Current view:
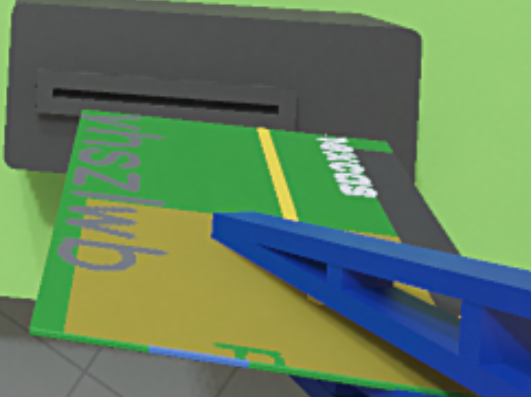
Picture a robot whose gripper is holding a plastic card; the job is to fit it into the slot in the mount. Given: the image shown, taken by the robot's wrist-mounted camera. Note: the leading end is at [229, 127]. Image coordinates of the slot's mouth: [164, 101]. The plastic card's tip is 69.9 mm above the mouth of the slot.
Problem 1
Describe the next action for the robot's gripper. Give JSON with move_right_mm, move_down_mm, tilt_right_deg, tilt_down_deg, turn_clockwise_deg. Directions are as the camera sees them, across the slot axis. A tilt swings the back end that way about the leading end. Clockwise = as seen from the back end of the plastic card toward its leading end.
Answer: {"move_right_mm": -4.4, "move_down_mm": 7.4, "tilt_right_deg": 6, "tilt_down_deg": -6, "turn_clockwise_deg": 0}
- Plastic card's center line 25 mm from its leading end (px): [239, 173]
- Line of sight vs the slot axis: 11°
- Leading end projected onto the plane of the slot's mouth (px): [182, 72]
